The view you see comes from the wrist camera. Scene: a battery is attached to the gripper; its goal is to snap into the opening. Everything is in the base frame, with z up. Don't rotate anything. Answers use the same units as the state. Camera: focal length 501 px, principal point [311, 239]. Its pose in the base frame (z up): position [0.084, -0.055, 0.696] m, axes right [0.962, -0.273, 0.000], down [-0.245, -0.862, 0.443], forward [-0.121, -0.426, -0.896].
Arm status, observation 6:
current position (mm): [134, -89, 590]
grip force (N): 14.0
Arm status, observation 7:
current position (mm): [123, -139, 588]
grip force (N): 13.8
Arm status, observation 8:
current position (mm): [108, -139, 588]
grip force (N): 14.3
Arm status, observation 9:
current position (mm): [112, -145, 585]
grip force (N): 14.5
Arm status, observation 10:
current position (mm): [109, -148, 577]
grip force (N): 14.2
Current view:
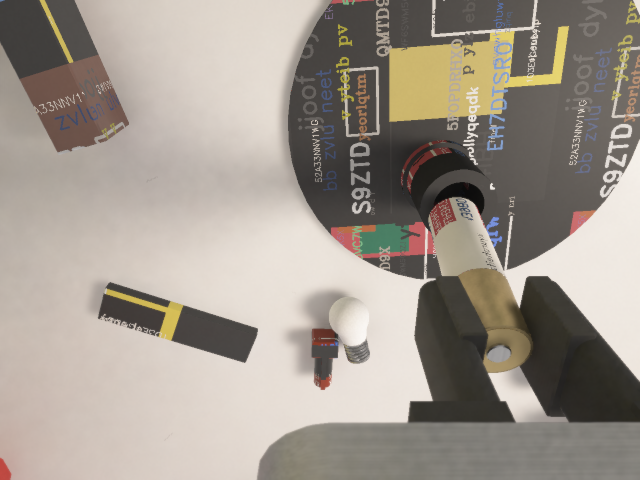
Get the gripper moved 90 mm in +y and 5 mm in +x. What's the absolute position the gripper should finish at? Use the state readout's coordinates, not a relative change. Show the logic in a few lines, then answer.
Now at [109, -148, 577]
Move by [5, 90, 0]
x: 109 + 5 = 114
y: -148 + 90 = -58
z: 577 + 0 = 577
So: [114, -58, 577]
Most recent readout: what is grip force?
14.2 N
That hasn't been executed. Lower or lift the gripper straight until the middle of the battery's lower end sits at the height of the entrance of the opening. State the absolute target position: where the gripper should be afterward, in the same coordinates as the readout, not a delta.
[109, -148, 575]
